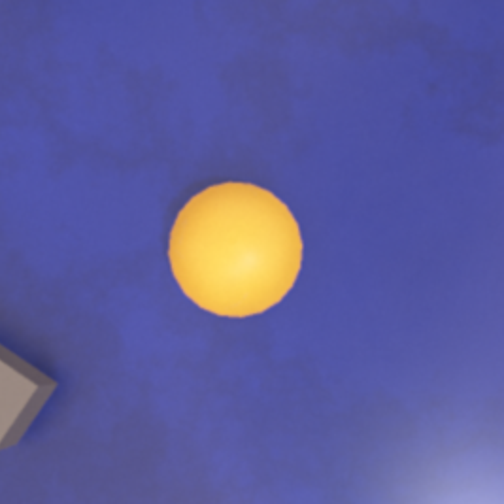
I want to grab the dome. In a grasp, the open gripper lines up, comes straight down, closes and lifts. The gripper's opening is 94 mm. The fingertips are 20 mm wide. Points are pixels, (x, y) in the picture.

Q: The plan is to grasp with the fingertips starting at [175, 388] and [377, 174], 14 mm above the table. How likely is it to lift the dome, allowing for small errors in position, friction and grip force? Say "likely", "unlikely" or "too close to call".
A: unlikely
